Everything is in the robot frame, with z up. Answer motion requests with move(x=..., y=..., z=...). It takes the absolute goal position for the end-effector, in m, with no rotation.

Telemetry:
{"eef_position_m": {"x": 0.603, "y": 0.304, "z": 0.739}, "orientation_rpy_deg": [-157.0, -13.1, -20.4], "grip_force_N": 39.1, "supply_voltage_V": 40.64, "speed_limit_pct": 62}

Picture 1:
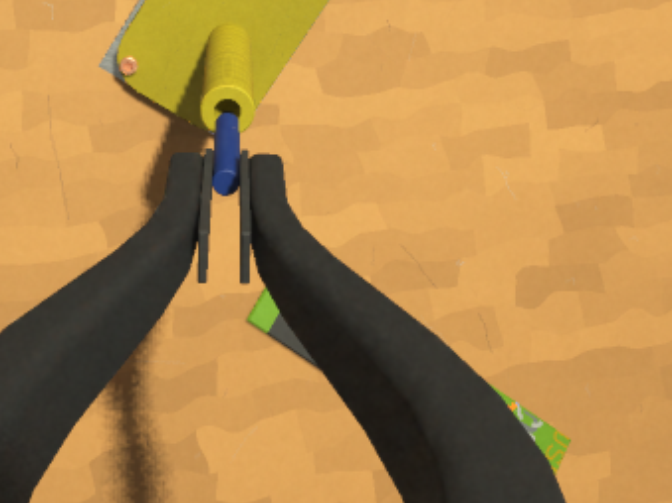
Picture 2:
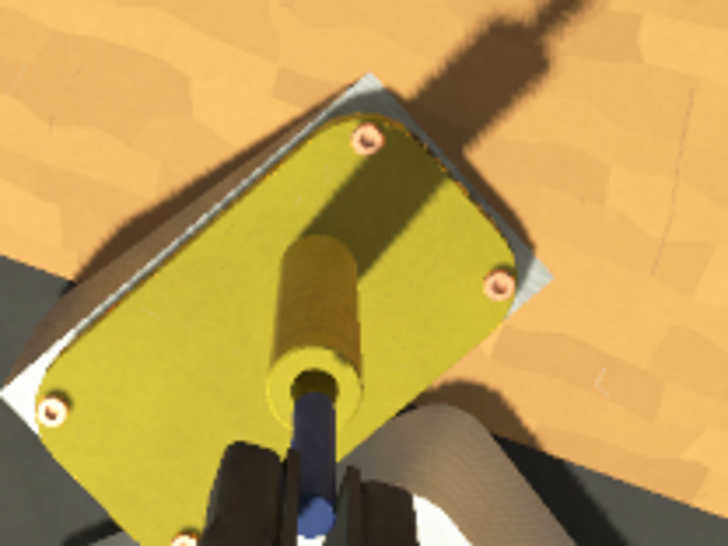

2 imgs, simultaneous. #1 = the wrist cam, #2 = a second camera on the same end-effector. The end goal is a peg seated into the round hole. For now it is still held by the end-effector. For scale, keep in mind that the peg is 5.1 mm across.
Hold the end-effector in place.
move(x=0.603, y=0.304, z=0.739)
